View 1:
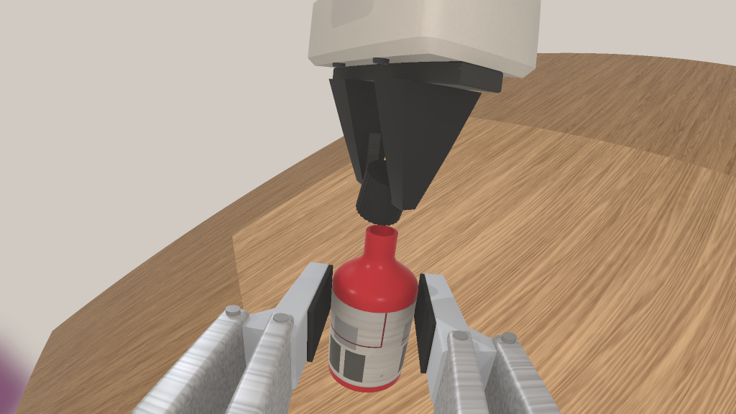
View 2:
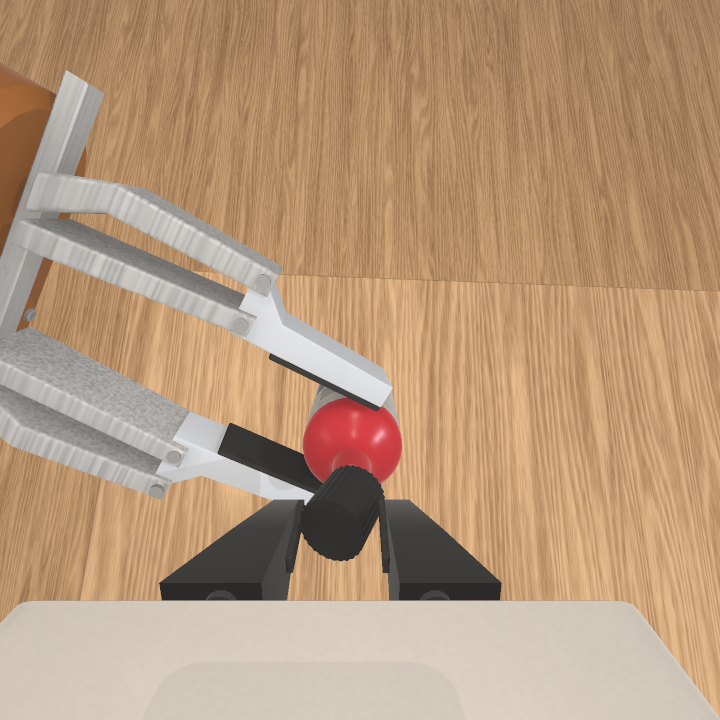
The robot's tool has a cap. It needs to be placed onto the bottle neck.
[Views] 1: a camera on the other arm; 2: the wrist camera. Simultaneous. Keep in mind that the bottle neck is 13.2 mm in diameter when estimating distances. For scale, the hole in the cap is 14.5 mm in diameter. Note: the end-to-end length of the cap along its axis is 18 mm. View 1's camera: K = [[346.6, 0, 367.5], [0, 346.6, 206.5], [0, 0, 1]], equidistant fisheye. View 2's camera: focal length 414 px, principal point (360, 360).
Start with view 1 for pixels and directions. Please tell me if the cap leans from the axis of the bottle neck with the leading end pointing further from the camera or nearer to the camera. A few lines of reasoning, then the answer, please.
If it were straight, the cap would be seen about 71° from end-on
It's seen about 54° from end-on
Its tail end leans 71 - 54 = 17° nearer to the camera, so its leading end points further from the camera
Answer: Further
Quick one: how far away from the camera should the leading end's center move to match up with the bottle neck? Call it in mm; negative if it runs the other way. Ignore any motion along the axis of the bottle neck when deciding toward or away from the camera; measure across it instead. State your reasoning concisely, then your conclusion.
View 1: leading end at (378, 210), bottle neck at (382, 230)
View 2: leading end at (355, 492), bottle neck at (351, 483)
Let g be the gap along the axis, d the offset away from view 1's camera, and s the offset to the right in view 1
s ≈ -2.5 mm
In view 1 it looks 7.8 mm out along the axis: 0.93 g + 0.38 d = 7.8
In view 2 it looks 1.4 mm across the axis (right is positive): 0.88 d - 0.47 s = 1.4
Solving: g = 8.3 mm, d = 0.3 mm
Answer: -0.3
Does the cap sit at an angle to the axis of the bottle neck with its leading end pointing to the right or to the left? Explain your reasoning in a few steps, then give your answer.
Leading end at (378, 210)
10 mm back along its center line: (385, 190)
If it were straight, that would be at (380, 186)
The difference has a component of 4.7 px to the right
At about 2.6 px/mm, that's 4.7 / 2.6 = 1.8 mm
Its tail end leans asin(1.8 / 10) = 10° that way, so its leading end points to the left
Answer: Left
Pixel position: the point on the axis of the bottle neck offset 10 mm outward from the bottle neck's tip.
(384, 207)
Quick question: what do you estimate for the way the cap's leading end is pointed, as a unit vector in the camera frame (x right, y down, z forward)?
[-0.25, 0.77, 0.59]
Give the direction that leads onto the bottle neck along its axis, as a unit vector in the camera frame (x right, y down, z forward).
[-0.10, 0.94, 0.32]
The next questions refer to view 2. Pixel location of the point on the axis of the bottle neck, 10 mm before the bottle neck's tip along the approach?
(350, 502)
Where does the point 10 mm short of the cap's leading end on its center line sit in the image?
(342, 513)
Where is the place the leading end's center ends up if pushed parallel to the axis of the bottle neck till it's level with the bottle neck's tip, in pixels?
(355, 477)
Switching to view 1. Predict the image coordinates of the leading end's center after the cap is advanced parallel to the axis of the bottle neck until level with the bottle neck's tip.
(375, 229)
